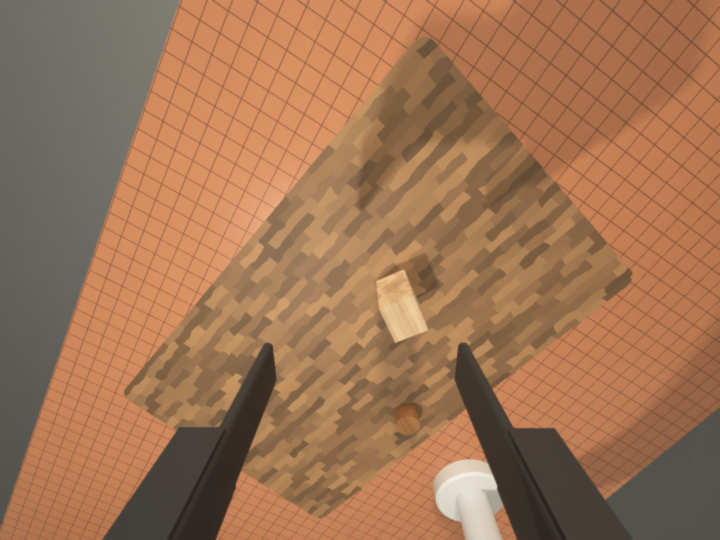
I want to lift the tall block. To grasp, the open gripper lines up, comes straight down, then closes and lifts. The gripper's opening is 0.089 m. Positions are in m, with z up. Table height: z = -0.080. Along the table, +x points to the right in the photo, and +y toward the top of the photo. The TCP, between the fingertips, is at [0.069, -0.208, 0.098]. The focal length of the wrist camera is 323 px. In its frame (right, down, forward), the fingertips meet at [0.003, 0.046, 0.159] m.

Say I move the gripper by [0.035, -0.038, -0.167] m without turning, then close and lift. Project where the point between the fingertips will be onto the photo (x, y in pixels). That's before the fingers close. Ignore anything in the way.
[399, 295]

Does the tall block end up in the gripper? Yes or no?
Yes
